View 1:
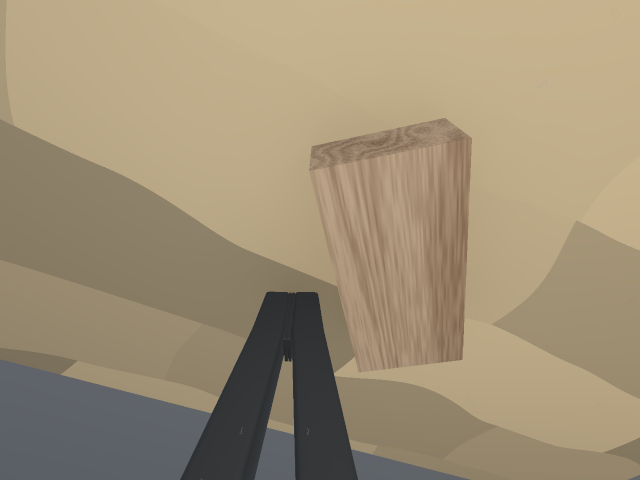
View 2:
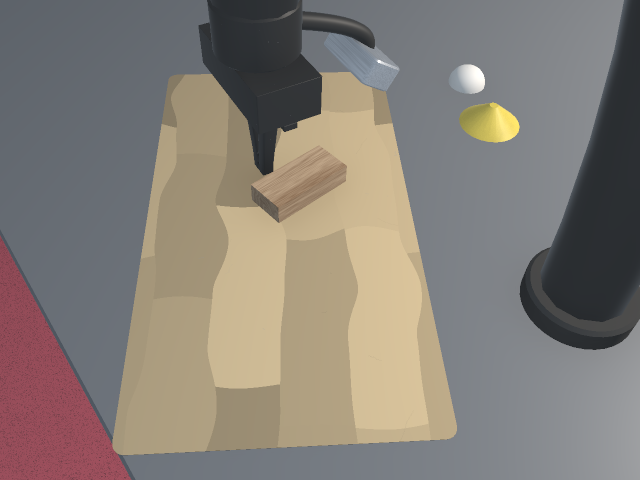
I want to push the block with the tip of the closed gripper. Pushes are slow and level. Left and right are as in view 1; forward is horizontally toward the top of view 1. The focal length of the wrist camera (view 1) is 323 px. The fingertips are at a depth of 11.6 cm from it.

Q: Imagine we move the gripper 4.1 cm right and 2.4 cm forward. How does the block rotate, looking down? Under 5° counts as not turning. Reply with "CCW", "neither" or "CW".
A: neither

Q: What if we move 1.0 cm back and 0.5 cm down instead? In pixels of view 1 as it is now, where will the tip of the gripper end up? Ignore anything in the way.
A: (294, 313)
